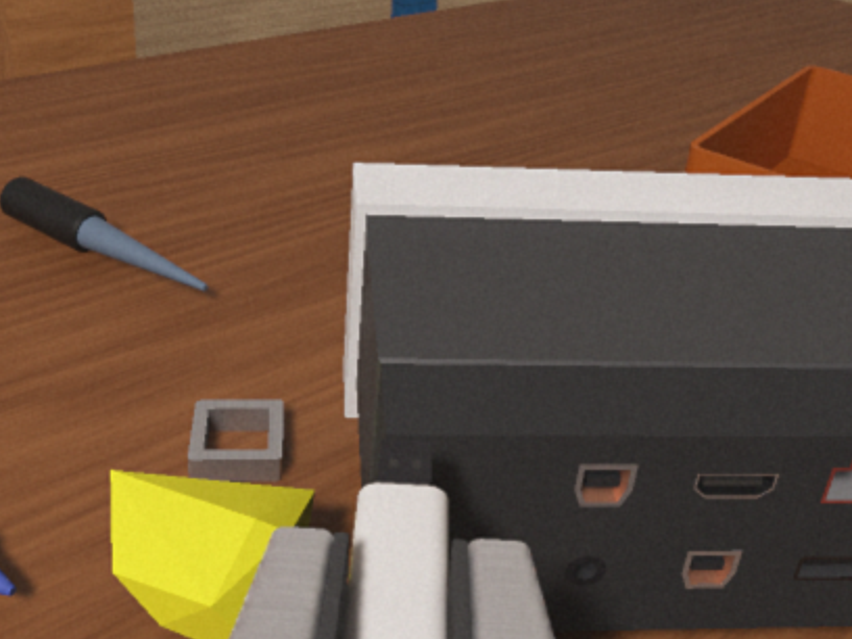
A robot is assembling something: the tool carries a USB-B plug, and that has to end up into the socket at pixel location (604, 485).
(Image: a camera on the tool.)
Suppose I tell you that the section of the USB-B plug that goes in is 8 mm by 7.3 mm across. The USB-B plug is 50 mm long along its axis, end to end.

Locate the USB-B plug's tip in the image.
[405, 456]

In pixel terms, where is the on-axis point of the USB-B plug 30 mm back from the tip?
[396, 608]

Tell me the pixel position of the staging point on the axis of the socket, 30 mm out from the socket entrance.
[653, 623]

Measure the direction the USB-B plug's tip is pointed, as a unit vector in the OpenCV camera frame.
[0.04, -0.46, 0.89]

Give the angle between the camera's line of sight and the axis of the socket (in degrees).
46 deg

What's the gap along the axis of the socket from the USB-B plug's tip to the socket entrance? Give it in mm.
10 mm

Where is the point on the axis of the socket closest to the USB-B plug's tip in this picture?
[619, 527]

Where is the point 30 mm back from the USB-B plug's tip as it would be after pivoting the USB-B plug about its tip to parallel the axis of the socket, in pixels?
[422, 610]

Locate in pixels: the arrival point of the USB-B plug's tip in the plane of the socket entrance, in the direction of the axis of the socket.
[401, 416]

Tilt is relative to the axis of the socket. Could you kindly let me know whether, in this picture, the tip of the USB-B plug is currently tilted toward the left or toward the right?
The tip is tilted toward the right.

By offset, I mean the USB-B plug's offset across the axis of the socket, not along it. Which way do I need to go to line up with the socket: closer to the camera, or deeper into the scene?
Deeper into the scene.

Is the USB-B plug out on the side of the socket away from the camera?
No

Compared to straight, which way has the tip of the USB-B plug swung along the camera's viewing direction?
Away from the camera

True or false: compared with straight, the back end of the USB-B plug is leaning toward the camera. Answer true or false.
true
